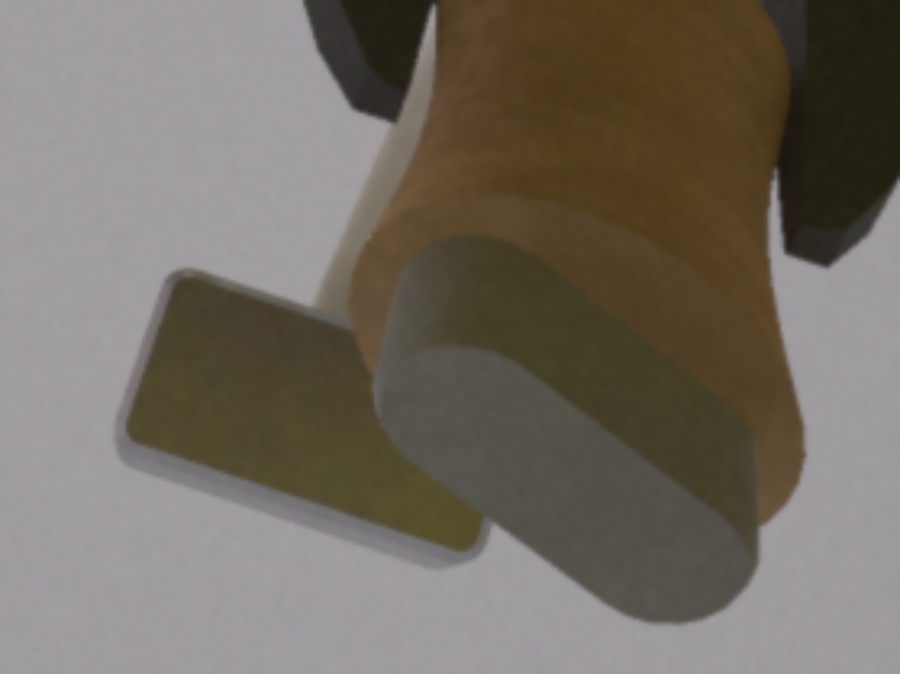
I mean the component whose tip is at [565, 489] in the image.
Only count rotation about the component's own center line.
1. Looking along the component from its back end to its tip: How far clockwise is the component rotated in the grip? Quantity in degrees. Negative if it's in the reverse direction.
-22.1
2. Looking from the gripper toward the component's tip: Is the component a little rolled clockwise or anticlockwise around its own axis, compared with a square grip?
Anticlockwise
